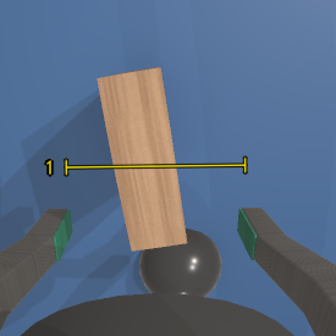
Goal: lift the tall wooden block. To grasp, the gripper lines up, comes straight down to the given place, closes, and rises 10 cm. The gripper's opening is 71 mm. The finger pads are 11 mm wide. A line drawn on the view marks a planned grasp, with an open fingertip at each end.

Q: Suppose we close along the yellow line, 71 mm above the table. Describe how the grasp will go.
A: It's held firmly, and lifts cleanly.
